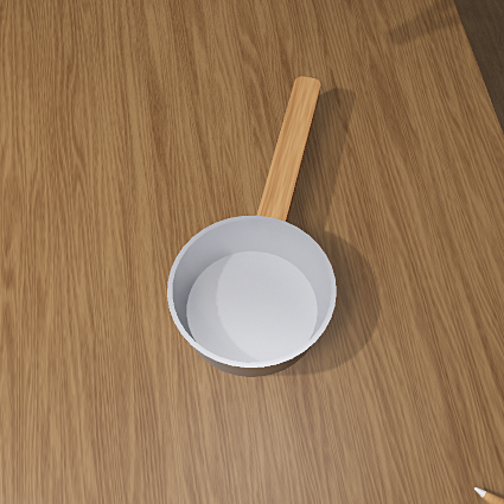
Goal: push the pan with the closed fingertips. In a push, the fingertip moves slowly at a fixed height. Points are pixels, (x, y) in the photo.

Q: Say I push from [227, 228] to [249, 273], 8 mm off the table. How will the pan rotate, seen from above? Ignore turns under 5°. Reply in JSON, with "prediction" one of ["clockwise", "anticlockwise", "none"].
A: {"prediction": "none"}
